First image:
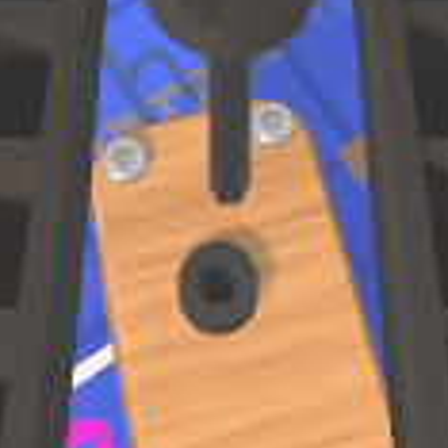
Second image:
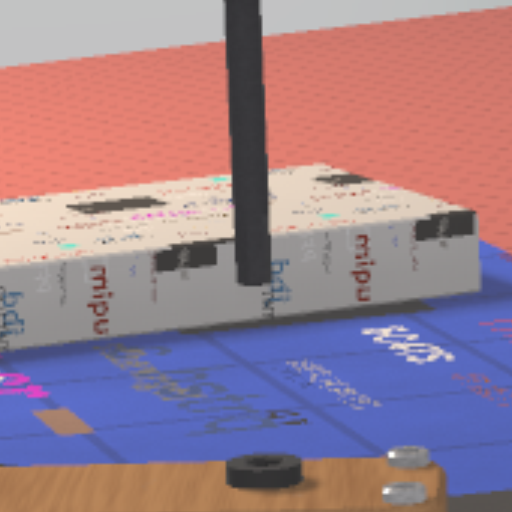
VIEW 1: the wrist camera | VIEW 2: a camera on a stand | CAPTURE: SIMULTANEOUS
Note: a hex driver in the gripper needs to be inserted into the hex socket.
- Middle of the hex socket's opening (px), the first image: (218, 282)
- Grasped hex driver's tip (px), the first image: (229, 187)
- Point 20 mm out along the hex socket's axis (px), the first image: (217, 212)
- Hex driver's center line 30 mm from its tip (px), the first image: (229, 61)
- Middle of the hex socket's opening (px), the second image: (264, 461)
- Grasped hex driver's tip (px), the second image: (254, 283)
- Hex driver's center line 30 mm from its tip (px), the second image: (245, 74)
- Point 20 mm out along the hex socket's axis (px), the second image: (258, 324)
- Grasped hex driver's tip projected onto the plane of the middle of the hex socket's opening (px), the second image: (262, 464)
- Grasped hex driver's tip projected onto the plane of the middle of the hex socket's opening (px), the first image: (229, 280)

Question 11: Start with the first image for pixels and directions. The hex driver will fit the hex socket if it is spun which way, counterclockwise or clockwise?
counterclockwise

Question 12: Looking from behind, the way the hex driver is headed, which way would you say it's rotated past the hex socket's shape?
Clockwise.

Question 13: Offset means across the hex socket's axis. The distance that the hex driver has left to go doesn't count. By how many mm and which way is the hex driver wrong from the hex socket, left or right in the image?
1 mm right

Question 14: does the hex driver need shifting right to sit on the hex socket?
no

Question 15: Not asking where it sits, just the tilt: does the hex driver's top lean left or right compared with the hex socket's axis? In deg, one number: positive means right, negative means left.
0

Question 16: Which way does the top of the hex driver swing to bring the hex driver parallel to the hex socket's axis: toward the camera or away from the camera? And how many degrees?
0°
